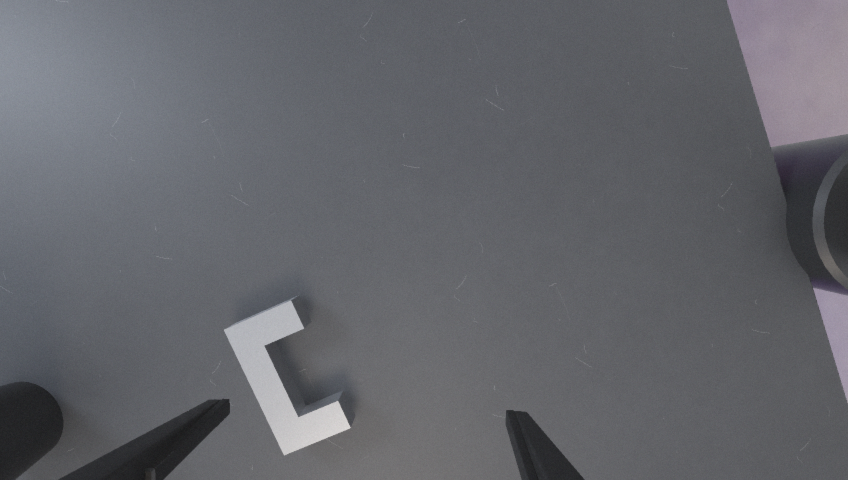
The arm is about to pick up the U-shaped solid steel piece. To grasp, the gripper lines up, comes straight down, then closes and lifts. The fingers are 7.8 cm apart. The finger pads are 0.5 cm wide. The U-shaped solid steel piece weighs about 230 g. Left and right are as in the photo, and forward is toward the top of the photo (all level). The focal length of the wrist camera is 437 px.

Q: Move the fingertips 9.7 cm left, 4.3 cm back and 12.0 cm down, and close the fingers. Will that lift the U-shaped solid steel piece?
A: Yes.

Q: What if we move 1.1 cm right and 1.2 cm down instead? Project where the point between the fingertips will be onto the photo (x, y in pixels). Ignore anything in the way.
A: (409, 393)

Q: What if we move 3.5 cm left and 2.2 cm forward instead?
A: (243, 333)

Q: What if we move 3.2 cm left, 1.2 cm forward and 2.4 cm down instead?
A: (283, 343)

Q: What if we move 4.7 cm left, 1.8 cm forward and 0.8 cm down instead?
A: (213, 338)
